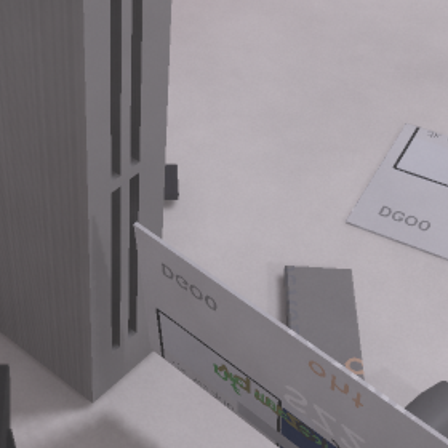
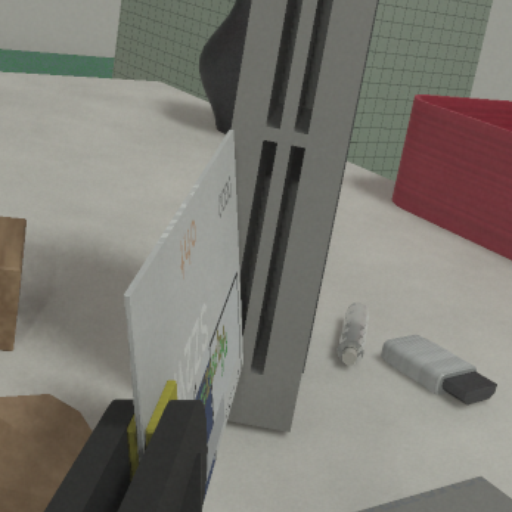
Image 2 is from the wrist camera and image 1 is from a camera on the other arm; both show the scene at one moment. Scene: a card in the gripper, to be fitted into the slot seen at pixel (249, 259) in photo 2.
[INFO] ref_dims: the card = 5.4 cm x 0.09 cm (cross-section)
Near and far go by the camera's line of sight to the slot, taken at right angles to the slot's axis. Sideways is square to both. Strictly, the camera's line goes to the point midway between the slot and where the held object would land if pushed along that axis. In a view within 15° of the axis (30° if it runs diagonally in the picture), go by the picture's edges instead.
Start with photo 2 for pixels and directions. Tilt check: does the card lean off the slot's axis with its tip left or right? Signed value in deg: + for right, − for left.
0
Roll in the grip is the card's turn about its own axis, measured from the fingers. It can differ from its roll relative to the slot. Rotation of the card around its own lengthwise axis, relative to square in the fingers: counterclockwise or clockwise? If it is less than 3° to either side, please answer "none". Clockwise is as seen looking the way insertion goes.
none
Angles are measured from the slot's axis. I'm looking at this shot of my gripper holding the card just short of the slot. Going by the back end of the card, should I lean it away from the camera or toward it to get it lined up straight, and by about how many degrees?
Toward the camera, 3°
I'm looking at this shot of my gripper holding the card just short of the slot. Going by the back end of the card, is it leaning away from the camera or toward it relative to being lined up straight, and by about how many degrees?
Away from the camera, 3°
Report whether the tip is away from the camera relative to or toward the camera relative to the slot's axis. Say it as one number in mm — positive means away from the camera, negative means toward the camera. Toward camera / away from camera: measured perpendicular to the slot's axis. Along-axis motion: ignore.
-4.6
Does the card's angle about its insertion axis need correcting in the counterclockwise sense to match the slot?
No.
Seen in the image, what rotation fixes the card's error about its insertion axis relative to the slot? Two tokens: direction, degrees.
clockwise 11
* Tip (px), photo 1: [143, 289]
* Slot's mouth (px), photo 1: [115, 275]
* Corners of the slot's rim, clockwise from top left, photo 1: [111, 193], [120, 185], [120, 346], [111, 353]
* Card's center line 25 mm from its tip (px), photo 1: [228, 352]
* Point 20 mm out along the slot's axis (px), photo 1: [180, 319]
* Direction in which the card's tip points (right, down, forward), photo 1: [-0.69, -0.50, 0.53]
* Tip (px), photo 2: [236, 251]
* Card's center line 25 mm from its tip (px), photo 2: [218, 297]
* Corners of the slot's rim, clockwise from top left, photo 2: [263, 139], [277, 142], [237, 370], [223, 367]
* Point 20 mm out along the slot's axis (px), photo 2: [239, 289]
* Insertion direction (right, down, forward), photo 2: [0.02, -0.30, 0.95]
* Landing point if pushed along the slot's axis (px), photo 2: [242, 236]
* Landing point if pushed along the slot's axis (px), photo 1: [108, 266]
